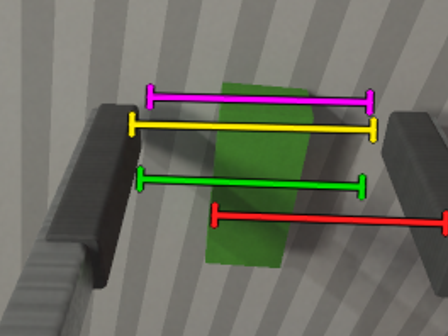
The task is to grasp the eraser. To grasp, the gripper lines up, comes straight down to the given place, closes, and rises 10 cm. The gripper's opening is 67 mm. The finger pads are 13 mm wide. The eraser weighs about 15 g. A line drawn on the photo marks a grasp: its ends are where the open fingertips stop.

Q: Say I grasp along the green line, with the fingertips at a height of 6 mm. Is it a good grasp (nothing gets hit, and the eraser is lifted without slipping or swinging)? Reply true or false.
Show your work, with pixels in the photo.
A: Open fingertips: (140, 178) and (362, 186)
Way in: clear.
The fingers overlap it by 7 mm from their tips.
Width at the pads: 24 mm
Once gripped, the pads press on it head-on.
Weight: about 15 g
Center of mass: (253, 181), 2 mm horizontally from the middle of where it's gripped
The pads can hold that.
Answer: true
